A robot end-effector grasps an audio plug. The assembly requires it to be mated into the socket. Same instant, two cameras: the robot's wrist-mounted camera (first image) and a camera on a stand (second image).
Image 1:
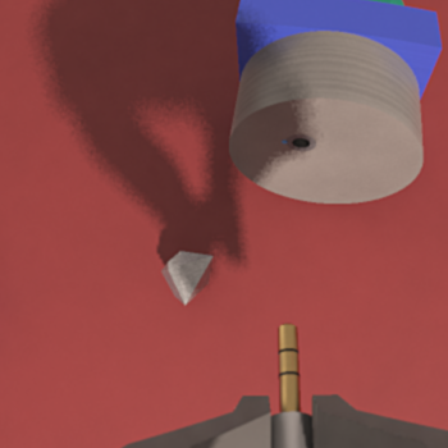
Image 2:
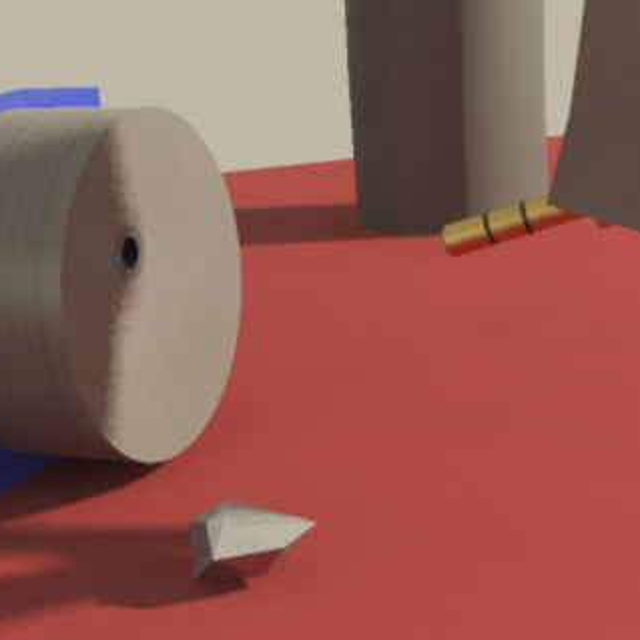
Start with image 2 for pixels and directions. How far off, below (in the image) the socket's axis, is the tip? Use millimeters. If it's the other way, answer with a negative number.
-3
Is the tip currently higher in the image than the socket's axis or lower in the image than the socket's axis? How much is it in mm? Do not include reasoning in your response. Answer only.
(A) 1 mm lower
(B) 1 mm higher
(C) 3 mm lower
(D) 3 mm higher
D
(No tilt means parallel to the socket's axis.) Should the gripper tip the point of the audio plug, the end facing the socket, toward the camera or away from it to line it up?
Away from it
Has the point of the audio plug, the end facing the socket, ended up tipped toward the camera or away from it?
Toward the camera
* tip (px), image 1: (287, 326)
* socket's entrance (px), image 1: (301, 143)
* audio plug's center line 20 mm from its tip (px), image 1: (289, 386)
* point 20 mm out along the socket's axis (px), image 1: (296, 189)
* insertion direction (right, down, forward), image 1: [0.12, -0.95, 0.29]
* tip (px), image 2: (446, 242)
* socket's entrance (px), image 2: (130, 252)
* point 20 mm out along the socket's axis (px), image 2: (215, 254)
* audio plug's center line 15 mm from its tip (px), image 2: (518, 220)
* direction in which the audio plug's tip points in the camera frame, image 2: [-0.92, 0.24, 0.32]
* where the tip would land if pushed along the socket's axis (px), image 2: (132, 238)
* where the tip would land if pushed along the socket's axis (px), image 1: (305, 139)
